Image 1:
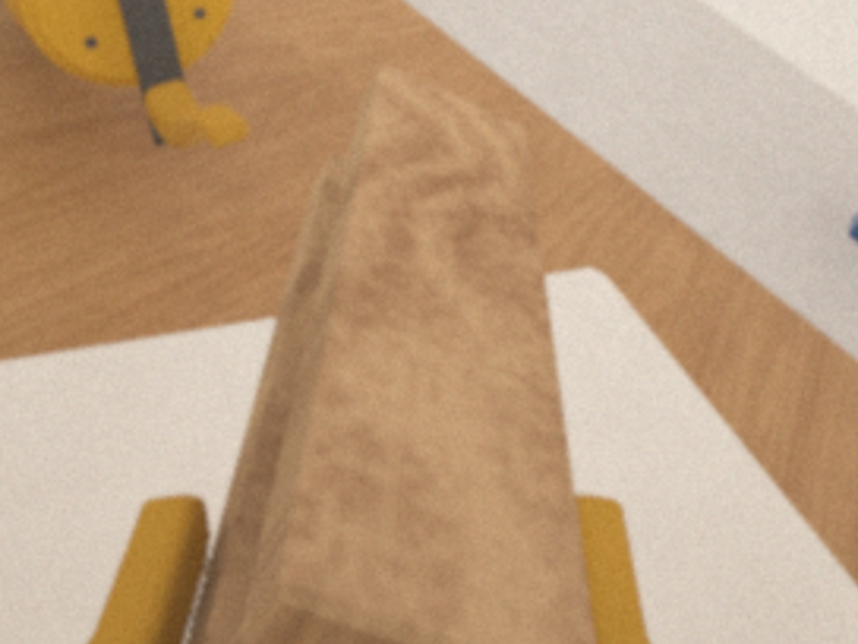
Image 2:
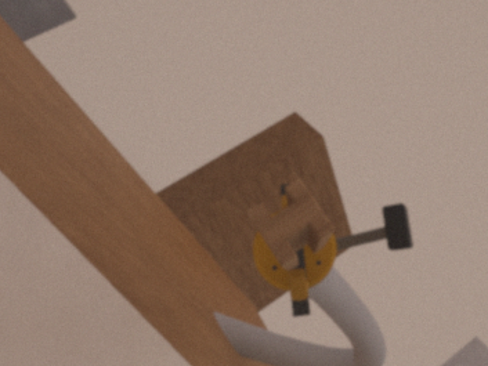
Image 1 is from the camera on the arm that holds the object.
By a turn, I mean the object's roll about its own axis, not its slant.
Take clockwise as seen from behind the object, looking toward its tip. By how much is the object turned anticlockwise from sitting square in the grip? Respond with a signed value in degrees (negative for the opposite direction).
-28
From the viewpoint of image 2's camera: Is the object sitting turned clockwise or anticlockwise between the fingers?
Anticlockwise
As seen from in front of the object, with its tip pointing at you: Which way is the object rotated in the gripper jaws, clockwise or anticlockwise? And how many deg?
Anticlockwise, 28°
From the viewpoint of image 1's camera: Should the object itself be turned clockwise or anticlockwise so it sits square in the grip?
Anticlockwise
